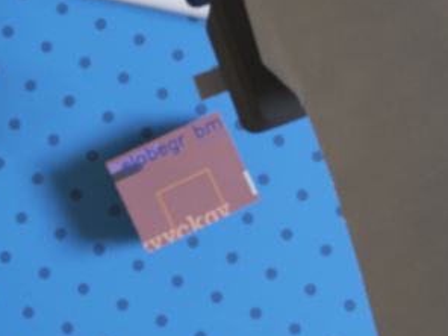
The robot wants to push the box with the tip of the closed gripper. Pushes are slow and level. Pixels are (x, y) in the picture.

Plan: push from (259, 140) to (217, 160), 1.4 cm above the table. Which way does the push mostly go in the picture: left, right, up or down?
left

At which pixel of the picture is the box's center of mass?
(182, 180)

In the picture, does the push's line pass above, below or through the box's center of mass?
Through it

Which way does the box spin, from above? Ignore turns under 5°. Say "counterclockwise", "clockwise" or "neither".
neither
